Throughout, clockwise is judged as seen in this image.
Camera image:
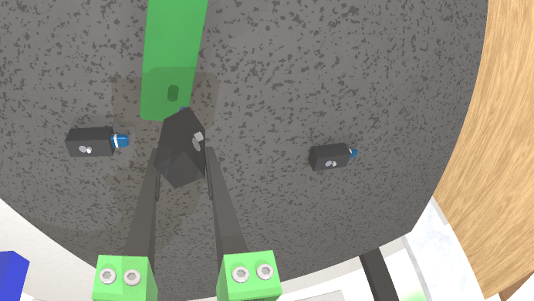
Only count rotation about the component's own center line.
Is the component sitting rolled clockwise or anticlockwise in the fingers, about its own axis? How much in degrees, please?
anticlockwise, 32°
